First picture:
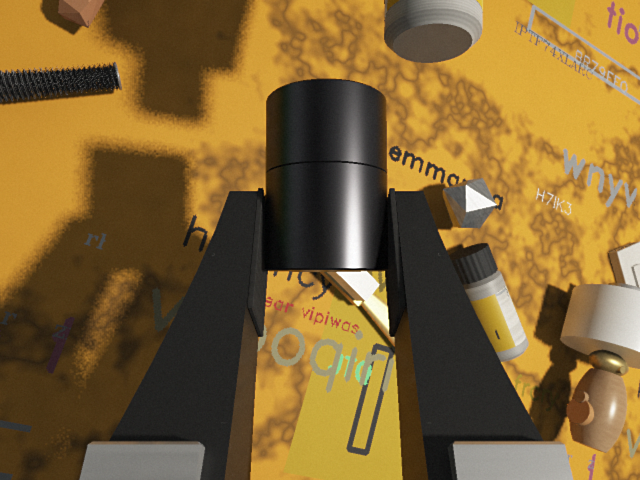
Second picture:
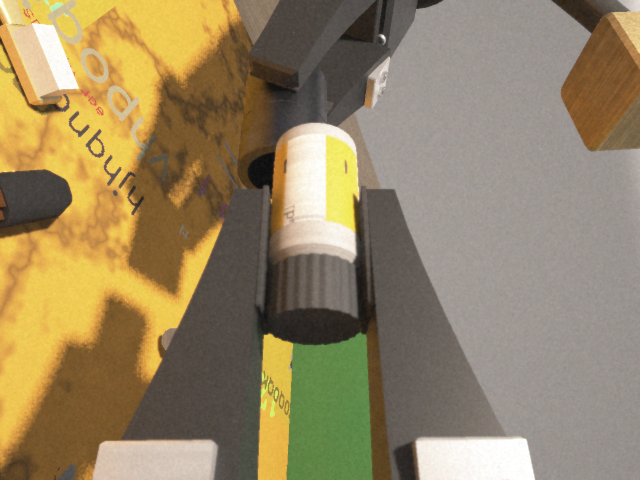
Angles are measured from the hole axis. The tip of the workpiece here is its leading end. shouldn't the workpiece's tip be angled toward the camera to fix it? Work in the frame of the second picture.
yes
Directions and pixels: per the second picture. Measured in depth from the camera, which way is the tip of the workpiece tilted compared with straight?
Away from the camera
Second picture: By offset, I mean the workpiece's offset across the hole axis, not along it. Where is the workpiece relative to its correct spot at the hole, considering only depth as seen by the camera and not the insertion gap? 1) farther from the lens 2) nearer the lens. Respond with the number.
2
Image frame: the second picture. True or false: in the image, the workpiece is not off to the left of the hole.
True
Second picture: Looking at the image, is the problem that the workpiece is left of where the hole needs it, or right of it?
It's right of it.
